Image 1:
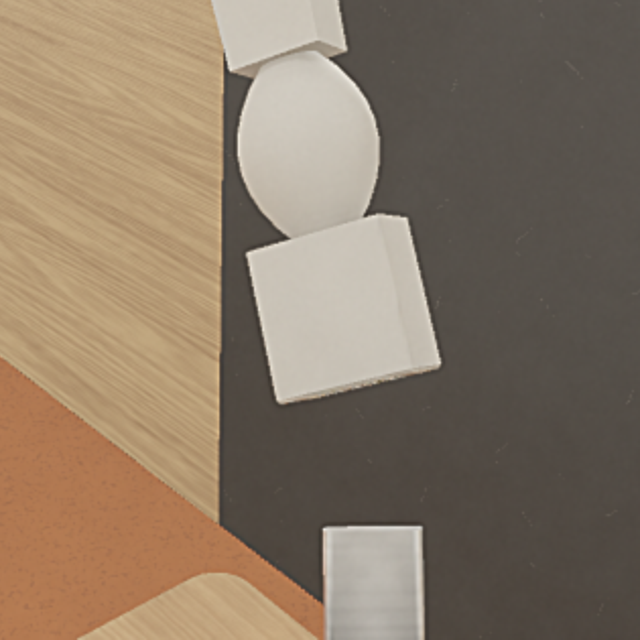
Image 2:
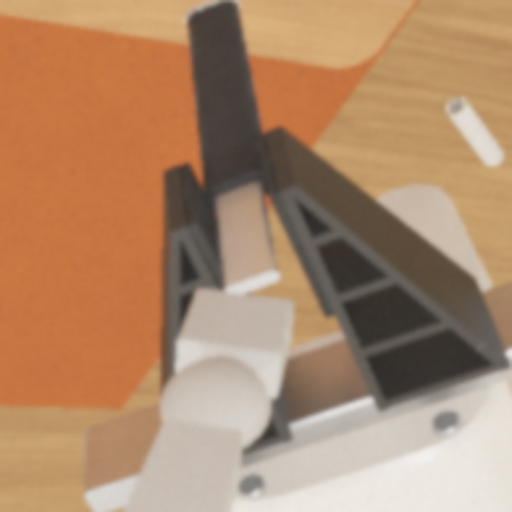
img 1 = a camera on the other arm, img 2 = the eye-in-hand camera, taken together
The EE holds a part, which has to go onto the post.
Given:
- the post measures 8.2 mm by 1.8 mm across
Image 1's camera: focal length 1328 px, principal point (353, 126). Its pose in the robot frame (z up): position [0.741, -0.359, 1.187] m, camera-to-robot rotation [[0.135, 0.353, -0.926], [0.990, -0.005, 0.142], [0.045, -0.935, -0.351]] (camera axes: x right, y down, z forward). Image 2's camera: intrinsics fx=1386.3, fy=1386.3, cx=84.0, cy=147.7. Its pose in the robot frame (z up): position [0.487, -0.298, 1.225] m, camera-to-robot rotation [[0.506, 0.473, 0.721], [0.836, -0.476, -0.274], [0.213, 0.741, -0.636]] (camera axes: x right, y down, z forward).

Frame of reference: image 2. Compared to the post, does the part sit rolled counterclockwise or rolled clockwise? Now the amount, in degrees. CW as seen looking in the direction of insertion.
clockwise, 24°
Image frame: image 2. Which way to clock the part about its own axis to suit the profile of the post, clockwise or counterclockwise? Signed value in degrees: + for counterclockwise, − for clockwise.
24
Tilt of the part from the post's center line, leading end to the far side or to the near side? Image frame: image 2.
far side
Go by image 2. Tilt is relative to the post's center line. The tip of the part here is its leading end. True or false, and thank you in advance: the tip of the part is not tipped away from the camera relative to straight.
False
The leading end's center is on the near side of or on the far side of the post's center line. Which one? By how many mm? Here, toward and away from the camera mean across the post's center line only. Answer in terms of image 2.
near side, 3 mm
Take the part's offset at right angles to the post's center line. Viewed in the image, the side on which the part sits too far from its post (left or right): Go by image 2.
Left
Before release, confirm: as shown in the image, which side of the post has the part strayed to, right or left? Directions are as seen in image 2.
Left
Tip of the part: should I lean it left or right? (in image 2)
Left.
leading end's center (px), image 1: (359, 386)
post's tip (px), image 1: (372, 528)
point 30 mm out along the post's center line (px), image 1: (365, 165)
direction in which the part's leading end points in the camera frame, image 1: [0.22, 0.95, -0.22]
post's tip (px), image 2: (251, 284)
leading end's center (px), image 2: (244, 314)
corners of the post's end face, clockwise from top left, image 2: (223, 288), (276, 269), (280, 279), (228, 298)
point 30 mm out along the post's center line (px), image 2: (271, 417)
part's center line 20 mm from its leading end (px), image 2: (217, 398)
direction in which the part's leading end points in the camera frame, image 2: [0.26, -0.41, 0.87]
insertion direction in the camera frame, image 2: [0.03, -0.46, 0.89]
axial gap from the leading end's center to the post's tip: 11 mm
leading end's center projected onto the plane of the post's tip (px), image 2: (238, 269)
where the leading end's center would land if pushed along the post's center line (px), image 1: (362, 520)
